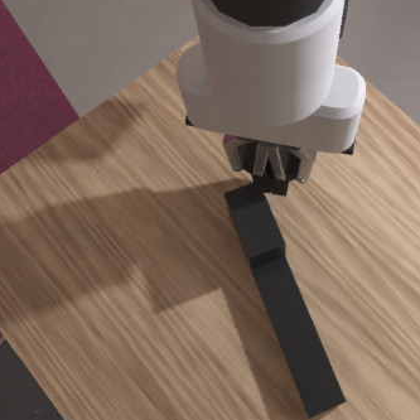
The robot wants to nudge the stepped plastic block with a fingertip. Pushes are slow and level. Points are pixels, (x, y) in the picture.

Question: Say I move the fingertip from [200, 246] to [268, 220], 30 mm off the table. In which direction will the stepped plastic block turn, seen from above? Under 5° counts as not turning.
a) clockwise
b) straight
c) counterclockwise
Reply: a
